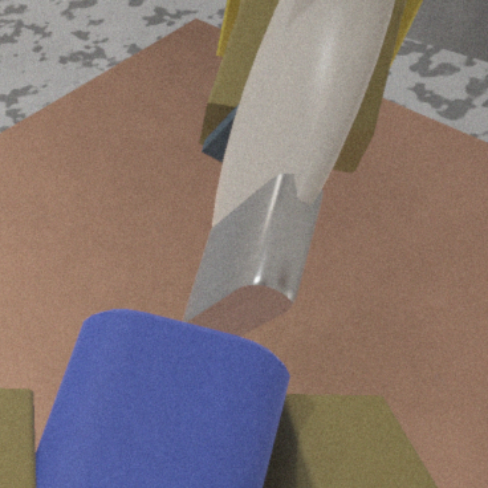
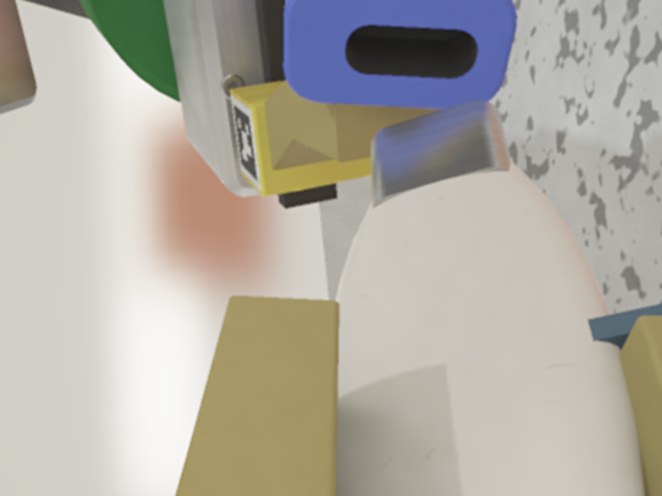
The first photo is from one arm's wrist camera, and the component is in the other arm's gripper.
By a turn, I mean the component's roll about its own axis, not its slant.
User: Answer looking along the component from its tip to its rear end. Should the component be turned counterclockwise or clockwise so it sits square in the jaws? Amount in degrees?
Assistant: 24° counterclockwise
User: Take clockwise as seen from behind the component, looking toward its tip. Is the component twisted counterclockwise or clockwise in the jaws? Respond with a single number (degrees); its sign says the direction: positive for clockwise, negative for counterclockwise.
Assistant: -24
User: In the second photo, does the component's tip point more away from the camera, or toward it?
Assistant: away
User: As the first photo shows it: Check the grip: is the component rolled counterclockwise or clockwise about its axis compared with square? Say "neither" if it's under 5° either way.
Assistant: clockwise
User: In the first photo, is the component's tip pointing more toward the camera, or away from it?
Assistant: toward
